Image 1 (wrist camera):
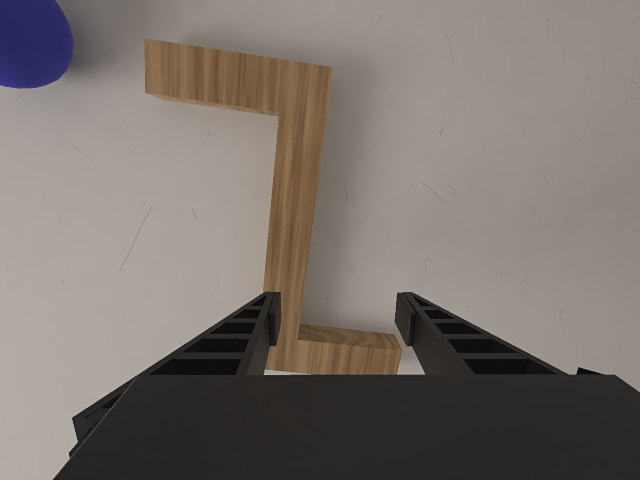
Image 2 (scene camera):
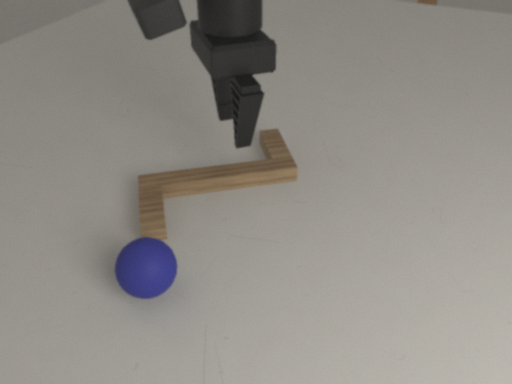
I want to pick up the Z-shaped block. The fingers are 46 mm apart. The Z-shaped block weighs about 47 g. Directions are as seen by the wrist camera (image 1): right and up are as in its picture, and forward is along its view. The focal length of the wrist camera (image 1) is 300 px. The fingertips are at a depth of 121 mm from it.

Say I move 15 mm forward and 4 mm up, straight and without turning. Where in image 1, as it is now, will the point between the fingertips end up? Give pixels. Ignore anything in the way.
[335, 290]

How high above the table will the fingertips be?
26 mm

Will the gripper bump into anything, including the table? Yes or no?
No

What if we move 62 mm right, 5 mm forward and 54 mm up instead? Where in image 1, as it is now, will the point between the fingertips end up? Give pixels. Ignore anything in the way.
[485, 174]

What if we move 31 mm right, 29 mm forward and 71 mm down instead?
[396, 436]

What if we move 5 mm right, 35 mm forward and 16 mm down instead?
[343, 322]

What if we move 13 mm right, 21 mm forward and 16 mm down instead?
[363, 331]

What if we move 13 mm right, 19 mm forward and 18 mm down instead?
[362, 335]

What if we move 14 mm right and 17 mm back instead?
[382, 318]

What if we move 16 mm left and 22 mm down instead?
[299, 362]
